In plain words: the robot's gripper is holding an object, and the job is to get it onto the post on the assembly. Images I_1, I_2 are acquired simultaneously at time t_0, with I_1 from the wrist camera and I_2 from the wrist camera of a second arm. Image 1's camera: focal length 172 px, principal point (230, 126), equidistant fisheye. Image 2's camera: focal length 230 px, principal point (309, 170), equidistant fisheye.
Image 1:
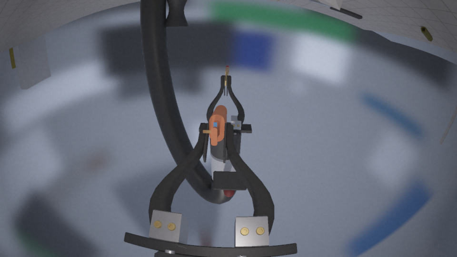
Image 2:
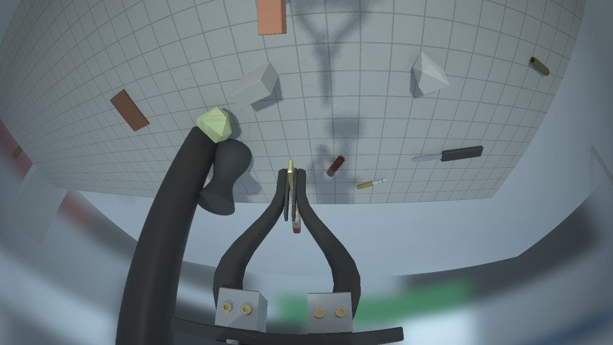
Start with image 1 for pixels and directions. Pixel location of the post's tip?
(225, 83)

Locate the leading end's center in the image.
(222, 112)

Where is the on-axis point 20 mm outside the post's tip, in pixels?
(224, 88)

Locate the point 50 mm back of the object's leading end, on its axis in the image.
(217, 125)

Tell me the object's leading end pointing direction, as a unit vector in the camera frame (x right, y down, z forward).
[0.02, -0.30, 0.95]

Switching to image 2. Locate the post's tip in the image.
(290, 165)

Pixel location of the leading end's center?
(273, 34)

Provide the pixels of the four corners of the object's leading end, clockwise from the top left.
(257, 35), (266, 35), (282, 33), (286, 33)

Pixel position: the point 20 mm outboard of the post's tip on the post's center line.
(287, 138)

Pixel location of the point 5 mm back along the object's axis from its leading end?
(272, 19)

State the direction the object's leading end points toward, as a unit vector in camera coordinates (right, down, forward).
[0.01, 0.83, 0.56]

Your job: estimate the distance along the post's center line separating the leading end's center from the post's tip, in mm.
72 mm

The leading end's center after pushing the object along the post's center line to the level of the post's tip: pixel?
(288, 176)

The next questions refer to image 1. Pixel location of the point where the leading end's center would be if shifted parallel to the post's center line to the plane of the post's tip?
(225, 87)

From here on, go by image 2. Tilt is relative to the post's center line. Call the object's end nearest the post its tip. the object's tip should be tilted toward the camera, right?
no

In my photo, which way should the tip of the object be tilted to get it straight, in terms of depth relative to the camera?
Away from the camera

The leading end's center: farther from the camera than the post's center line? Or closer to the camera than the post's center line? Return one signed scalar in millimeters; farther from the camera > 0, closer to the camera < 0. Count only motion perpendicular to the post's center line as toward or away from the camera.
-7

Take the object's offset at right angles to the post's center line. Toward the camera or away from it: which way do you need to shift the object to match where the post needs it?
Away

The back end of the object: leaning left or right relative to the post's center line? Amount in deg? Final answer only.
Right, 2°

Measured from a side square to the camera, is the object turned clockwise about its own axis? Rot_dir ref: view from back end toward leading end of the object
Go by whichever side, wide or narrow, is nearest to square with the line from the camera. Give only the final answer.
Yes

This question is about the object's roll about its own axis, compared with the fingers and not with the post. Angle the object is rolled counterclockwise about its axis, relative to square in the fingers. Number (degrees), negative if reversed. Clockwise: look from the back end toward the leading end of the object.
0

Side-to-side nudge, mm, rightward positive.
2 mm

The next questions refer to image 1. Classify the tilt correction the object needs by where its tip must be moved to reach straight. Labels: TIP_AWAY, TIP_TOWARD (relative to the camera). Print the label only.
TIP_TOWARD

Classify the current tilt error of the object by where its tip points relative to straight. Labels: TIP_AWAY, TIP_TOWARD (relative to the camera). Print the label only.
TIP_AWAY
